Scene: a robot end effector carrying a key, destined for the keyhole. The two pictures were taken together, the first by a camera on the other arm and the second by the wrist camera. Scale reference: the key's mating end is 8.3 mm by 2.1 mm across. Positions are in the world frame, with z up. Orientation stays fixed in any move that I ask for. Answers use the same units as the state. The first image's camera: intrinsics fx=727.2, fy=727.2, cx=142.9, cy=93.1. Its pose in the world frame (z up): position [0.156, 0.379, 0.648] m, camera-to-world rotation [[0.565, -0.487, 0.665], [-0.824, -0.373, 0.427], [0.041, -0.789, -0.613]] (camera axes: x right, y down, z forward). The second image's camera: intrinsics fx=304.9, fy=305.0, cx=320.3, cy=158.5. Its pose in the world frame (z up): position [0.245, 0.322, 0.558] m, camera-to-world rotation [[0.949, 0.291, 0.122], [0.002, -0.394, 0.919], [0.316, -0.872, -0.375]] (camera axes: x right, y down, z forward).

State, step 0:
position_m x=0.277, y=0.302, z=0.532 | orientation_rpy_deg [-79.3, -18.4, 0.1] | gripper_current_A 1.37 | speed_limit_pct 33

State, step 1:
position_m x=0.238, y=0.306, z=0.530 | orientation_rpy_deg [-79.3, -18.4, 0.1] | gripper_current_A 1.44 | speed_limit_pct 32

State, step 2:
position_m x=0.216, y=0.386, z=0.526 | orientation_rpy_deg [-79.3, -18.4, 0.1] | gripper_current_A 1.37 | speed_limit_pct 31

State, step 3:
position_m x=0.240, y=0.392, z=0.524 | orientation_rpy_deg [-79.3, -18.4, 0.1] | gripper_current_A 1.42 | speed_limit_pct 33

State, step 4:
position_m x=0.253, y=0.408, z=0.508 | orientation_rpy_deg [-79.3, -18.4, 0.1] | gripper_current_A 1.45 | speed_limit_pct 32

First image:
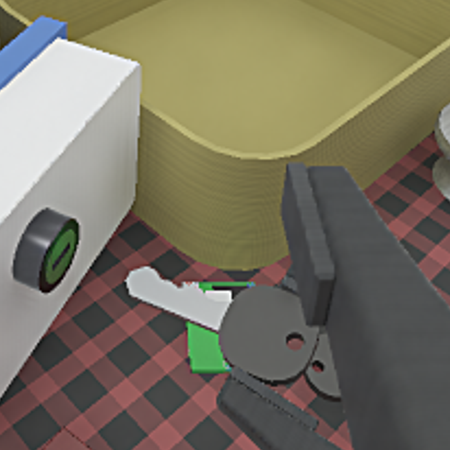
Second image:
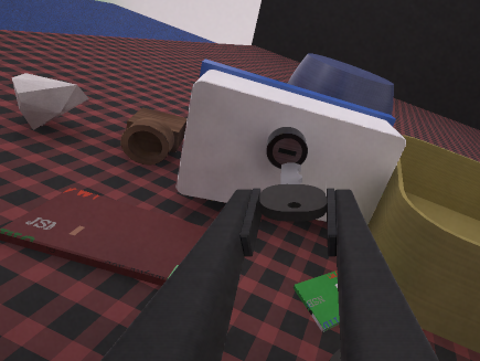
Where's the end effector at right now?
x=0.253, y=0.408, z=0.508
